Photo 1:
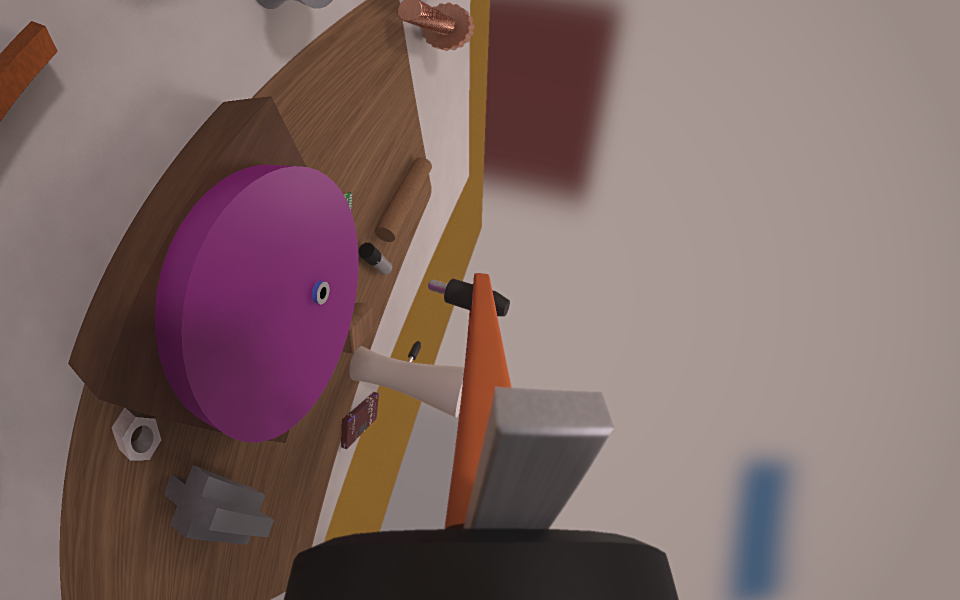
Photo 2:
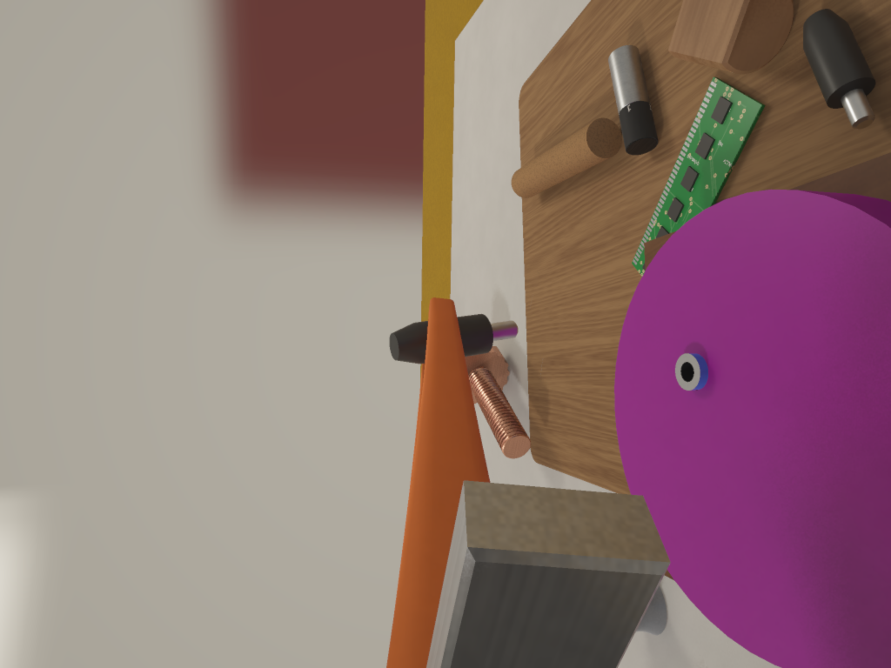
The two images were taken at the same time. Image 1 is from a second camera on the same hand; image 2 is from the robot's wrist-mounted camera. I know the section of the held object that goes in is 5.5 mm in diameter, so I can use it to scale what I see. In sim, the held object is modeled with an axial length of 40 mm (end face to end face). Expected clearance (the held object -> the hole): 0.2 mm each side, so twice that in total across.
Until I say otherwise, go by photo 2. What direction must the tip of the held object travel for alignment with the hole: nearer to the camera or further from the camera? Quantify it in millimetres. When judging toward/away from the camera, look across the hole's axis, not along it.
22.7 mm nearer

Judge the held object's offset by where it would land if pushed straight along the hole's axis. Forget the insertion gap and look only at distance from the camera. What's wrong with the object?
Too far from the camera.

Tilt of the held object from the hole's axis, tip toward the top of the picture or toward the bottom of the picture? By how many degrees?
7 deg up

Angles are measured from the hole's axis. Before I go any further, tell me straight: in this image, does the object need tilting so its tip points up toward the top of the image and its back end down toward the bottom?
No

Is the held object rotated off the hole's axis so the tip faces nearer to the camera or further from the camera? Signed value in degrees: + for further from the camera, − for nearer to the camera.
9

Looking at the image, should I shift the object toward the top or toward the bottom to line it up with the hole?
Shift it toward the bottom of the image.
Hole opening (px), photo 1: (323, 293)
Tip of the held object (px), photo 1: (430, 284)
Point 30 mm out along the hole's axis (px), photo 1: (380, 307)
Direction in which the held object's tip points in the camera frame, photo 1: [-0.92, -0.28, 0.29]
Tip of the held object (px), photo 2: (514, 328)
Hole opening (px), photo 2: (687, 371)
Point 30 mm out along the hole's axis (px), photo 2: (594, 374)
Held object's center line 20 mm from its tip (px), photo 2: (456, 337)
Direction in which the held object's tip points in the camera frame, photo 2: [0.90, -0.13, 0.41]
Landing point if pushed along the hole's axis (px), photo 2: (639, 327)
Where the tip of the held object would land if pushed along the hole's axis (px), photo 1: (351, 267)
